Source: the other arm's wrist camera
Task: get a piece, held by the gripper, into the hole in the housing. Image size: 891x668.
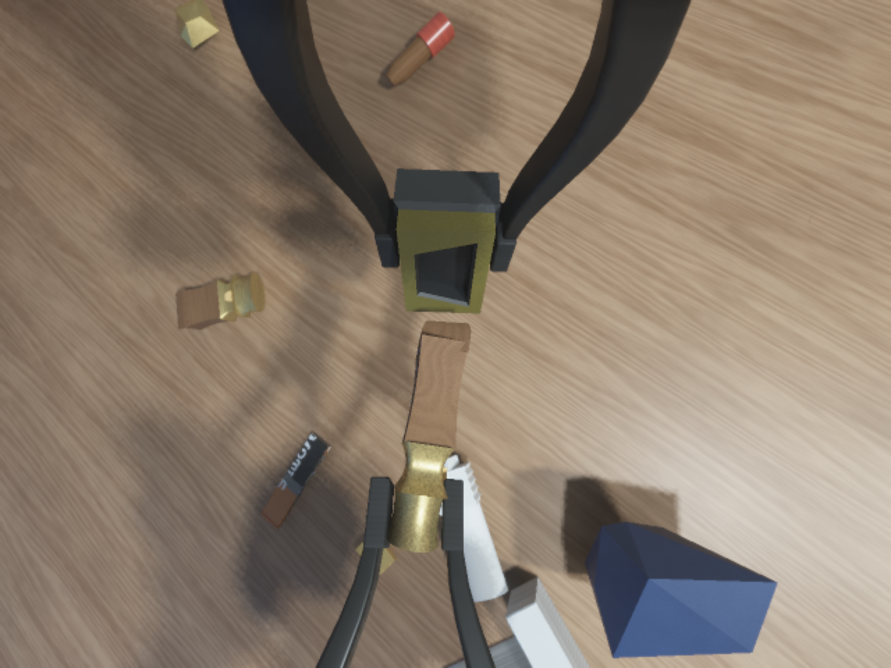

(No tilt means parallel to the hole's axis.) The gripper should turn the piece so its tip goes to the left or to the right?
So the tip goes to the left.
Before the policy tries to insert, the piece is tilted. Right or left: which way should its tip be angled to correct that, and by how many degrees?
Left, 6 degrees
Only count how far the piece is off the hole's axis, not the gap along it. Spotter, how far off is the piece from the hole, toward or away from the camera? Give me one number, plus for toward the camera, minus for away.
-13 mm
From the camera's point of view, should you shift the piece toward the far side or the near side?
The near side
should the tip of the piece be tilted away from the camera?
yes
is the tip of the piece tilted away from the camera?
no
